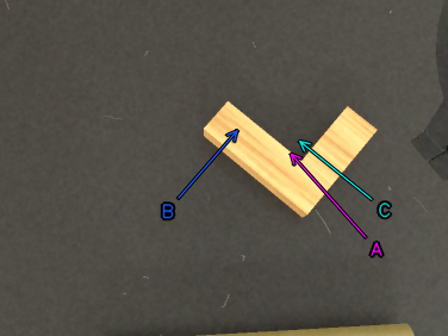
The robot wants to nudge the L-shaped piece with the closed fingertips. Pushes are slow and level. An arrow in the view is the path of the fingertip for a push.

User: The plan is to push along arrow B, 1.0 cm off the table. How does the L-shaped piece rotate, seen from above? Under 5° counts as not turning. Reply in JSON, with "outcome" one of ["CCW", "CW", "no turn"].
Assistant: {"outcome": "CW"}
